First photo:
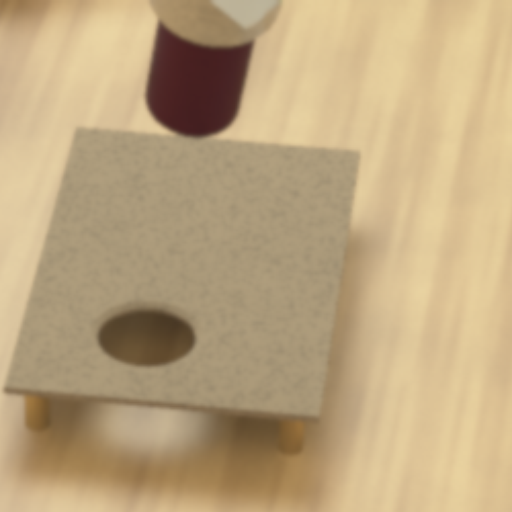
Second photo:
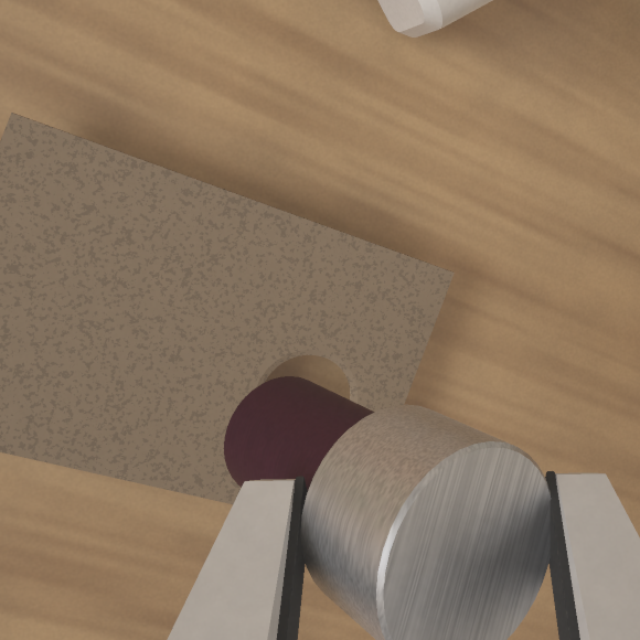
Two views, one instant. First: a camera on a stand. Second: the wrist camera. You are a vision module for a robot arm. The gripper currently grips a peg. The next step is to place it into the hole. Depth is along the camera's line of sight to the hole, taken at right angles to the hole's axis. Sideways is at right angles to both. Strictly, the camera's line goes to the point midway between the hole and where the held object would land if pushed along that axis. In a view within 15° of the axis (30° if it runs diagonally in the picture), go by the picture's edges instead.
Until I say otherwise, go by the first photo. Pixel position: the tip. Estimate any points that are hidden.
(191, 106)
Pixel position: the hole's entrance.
(146, 334)
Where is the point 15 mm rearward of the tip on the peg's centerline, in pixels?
(201, 53)
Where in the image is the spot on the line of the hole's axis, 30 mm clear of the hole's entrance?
(148, 203)
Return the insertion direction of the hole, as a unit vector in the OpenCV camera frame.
[-0.01, 0.71, 0.70]
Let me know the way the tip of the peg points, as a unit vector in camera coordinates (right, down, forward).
[-0.11, 0.45, 0.89]
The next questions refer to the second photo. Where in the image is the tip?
(275, 432)
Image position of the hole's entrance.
(306, 400)
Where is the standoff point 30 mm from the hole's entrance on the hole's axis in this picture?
(334, 458)
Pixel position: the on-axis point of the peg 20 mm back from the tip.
(343, 474)
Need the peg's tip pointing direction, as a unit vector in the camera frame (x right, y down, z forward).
[-0.61, -0.07, 0.79]
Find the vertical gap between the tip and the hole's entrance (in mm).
42.3 mm
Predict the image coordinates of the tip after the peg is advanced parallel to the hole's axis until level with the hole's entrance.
(248, 355)
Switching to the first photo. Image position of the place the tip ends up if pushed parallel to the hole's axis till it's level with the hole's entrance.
(186, 292)
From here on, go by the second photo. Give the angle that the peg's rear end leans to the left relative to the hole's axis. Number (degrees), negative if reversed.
-18.4
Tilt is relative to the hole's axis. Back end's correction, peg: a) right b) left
b
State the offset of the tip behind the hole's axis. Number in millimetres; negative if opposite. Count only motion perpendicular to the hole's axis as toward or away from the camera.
-14.3
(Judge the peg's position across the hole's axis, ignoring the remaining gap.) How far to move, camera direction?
14.3 mm away from the camera.
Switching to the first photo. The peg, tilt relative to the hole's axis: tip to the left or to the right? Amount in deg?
left, 6.4°
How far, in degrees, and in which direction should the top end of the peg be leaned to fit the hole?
6.4° to the left
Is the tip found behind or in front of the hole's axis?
behind
